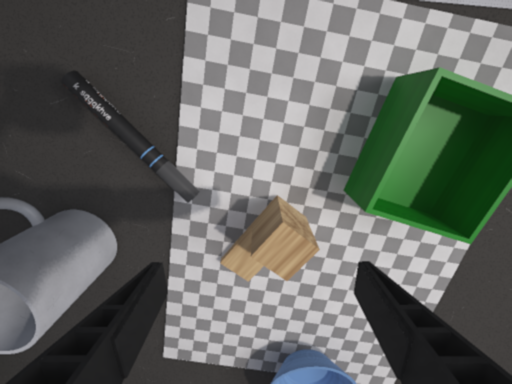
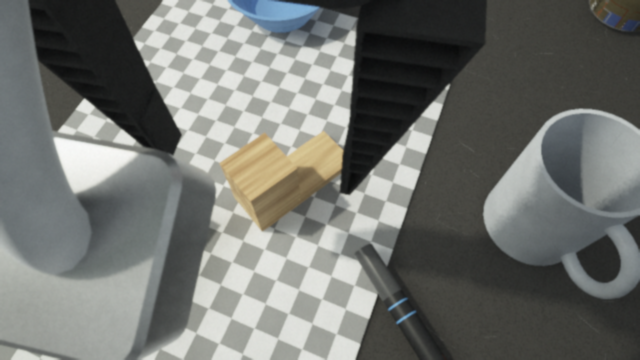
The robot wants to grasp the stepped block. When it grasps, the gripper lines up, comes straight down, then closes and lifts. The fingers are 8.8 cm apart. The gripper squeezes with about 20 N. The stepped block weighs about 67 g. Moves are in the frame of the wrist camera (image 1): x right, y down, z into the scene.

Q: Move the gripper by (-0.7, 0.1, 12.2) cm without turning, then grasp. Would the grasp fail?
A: Yes

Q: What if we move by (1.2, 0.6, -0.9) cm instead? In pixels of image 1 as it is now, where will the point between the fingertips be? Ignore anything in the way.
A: (288, 299)

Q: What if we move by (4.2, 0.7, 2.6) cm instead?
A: (332, 273)

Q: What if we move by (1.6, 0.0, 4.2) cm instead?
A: (284, 254)

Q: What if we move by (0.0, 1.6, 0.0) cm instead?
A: (260, 312)
